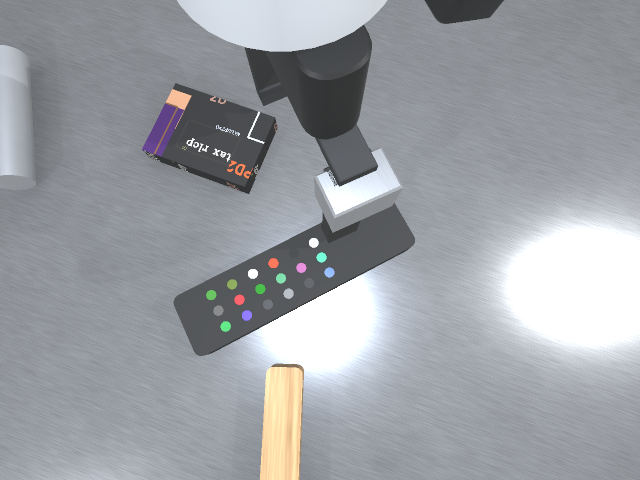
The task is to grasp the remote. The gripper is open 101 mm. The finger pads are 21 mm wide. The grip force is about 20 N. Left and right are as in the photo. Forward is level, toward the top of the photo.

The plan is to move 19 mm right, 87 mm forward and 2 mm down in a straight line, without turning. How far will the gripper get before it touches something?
All the way
